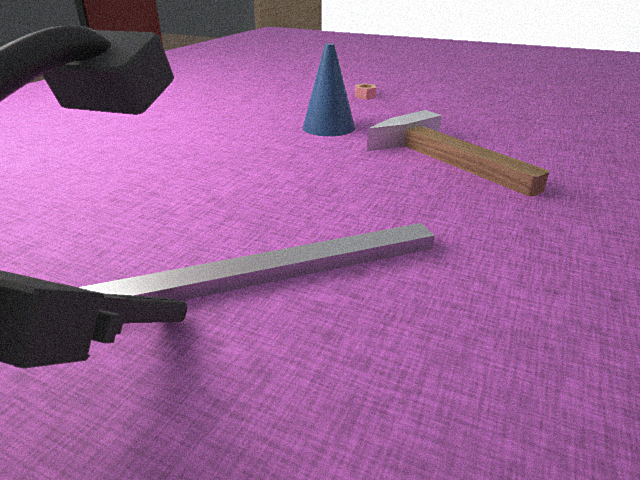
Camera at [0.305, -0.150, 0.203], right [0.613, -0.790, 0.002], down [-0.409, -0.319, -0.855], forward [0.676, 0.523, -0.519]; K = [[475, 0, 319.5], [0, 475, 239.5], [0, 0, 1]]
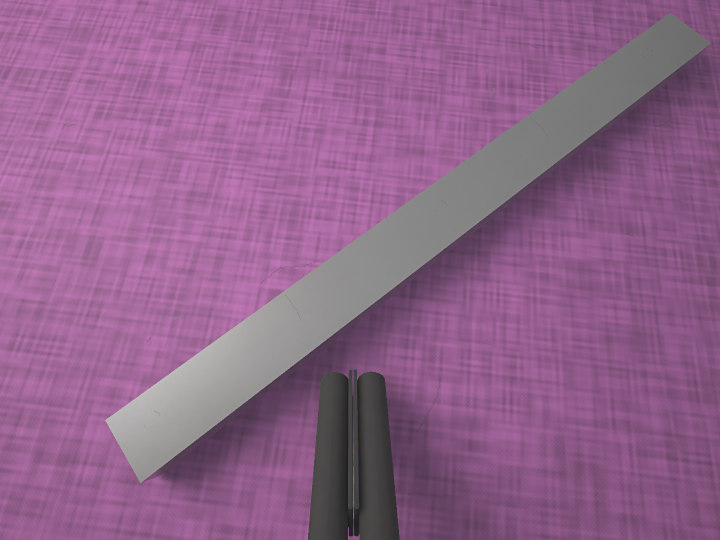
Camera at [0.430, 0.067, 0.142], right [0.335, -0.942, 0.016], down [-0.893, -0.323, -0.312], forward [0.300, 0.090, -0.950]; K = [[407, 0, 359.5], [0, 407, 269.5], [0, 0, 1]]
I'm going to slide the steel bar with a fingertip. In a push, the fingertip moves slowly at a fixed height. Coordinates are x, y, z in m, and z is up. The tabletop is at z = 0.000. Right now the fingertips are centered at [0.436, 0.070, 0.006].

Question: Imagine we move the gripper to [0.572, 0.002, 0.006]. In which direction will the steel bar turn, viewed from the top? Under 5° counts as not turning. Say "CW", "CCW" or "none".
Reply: none
